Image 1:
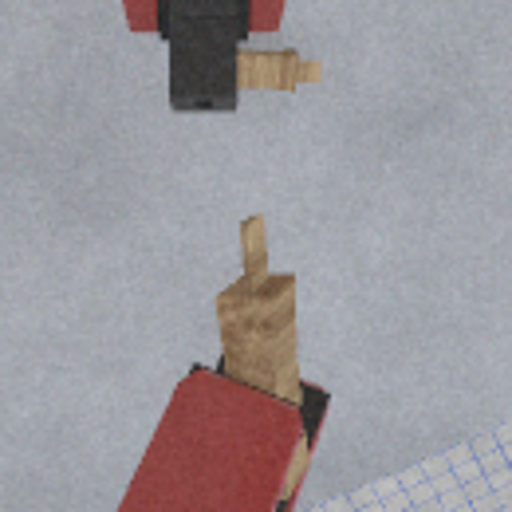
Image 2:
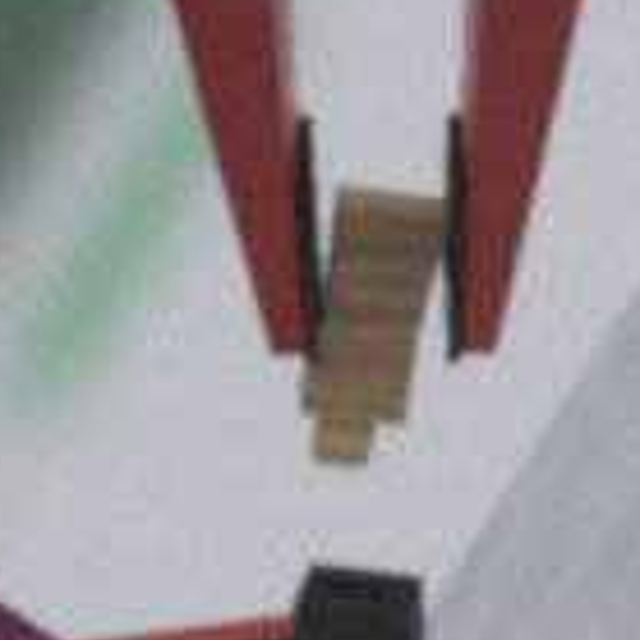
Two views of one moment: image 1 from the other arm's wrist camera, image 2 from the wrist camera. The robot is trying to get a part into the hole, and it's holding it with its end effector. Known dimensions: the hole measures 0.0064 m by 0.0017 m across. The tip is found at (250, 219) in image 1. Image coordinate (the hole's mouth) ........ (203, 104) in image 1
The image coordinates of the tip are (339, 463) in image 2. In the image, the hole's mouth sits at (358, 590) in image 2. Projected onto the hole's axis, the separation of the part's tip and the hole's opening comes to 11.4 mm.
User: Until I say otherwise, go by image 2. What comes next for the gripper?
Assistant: Tilt the part's tail end 13° left, pivoting on its tip. Twist it 19° clockwise, as seen from its tail end. Move the part 0.10 cm right and 0.49 cm to the near side. Then slide it straight in.
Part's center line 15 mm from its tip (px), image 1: (263, 370)
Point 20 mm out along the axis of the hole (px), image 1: (203, 309)
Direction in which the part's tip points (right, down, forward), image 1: [-0.09, -1.00, 0.02]
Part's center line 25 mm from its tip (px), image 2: (389, 221)
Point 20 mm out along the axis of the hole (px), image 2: (346, 414)
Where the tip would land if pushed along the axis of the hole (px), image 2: (345, 558)
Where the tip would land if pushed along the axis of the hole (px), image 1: (250, 100)
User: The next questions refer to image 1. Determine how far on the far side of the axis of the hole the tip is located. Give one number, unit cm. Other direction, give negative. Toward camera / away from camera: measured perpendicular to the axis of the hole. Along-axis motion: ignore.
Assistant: -0.23
